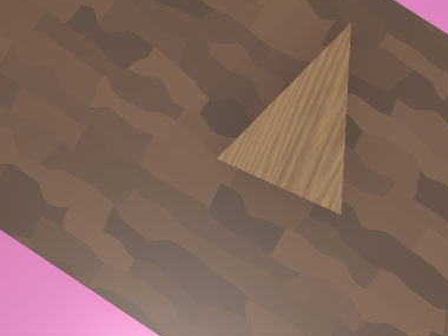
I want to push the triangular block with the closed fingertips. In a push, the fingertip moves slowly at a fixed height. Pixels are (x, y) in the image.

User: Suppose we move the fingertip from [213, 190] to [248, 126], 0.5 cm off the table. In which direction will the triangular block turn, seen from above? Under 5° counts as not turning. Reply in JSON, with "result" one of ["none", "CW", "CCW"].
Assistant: {"result": "CW"}
